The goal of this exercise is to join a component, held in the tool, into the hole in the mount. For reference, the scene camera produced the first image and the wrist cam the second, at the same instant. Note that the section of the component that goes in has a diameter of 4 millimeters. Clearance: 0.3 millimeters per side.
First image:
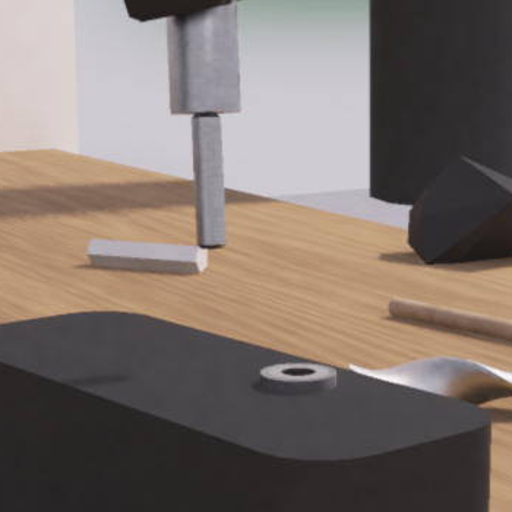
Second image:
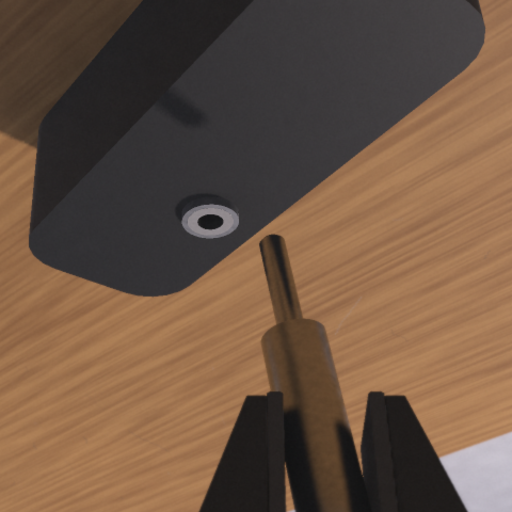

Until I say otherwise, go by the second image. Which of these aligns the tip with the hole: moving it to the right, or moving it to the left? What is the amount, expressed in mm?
9.7 mm left
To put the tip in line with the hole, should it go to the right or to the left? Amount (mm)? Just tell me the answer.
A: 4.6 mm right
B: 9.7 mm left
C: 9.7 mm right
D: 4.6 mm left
B
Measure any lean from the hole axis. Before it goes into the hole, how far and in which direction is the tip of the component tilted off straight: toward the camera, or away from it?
3.5° away from the camera
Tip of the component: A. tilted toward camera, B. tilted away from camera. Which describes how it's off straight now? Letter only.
B
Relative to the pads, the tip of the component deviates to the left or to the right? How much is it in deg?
9.4 degrees left
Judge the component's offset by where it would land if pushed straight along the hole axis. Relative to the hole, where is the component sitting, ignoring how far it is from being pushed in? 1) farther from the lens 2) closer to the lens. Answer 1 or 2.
2
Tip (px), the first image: (211, 248)
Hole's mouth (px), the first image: (298, 372)
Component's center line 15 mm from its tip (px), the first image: (206, 135)
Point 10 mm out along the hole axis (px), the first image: (298, 296)
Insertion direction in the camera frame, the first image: [0.00, 0.97, 0.25]
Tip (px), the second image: (271, 240)
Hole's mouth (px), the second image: (210, 221)
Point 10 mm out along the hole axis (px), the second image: (212, 270)
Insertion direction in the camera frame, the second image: [-0.05, -0.84, 0.54]
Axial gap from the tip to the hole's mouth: 14.1 mm
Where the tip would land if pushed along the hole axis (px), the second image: (266, 168)
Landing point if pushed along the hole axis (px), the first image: (213, 351)
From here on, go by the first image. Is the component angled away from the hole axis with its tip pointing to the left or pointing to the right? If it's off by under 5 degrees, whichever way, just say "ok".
ok
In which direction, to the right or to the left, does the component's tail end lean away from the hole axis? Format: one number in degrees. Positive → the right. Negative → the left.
-1.9
